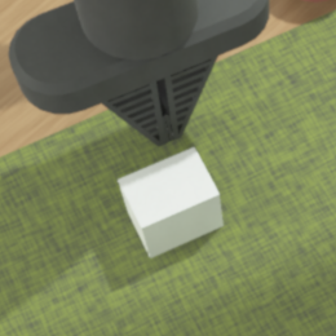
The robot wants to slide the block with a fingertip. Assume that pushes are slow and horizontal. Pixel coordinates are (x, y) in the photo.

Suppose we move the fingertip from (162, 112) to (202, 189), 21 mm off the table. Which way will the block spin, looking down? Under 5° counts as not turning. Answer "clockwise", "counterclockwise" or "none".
clockwise
